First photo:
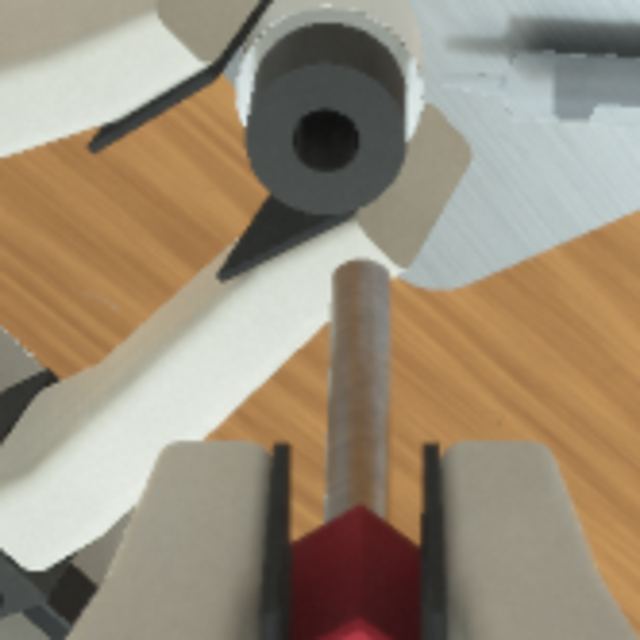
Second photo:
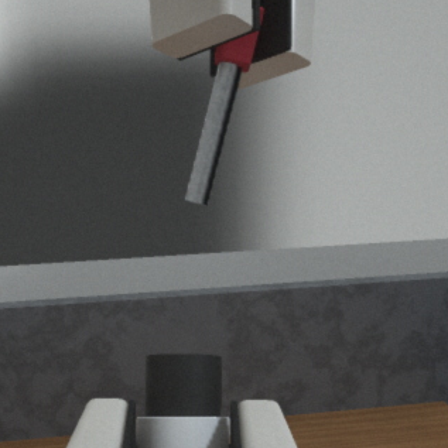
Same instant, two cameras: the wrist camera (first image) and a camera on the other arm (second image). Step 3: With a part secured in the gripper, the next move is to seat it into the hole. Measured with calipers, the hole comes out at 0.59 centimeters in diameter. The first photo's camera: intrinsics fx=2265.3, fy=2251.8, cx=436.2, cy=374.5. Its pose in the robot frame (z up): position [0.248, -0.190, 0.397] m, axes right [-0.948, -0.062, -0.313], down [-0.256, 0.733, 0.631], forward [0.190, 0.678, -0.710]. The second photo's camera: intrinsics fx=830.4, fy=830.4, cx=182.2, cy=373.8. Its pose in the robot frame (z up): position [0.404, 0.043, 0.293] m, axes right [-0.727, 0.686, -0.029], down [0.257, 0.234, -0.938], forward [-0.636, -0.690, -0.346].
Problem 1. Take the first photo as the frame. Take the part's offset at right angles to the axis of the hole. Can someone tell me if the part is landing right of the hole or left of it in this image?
It's landing right of it.
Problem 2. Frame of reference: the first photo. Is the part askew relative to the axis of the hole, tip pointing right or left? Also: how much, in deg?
1° left
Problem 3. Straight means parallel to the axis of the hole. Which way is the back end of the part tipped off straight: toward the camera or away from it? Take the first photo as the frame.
The back end is tipped away from the camera.
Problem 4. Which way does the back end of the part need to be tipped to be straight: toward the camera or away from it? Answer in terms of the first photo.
The back end needs to be tipped toward the camera.
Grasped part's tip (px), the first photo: [361, 280]
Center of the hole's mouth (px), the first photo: [326, 140]
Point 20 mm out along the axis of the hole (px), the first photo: [319, 229]
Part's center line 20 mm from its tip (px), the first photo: [358, 472]
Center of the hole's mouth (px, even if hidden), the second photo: [183, 356]
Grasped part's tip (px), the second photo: [196, 202]
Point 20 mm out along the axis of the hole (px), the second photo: [184, 253]
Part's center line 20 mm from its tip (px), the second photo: [222, 100]
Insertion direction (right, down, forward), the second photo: [-0.01, 1.00, -0.06]
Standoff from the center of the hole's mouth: 30.6 mm
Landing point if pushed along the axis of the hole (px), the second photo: [194, 358]
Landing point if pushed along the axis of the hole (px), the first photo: [366, 137]
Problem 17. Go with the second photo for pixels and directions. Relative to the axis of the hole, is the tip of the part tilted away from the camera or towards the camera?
Away
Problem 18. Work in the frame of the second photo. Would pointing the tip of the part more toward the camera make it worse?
No
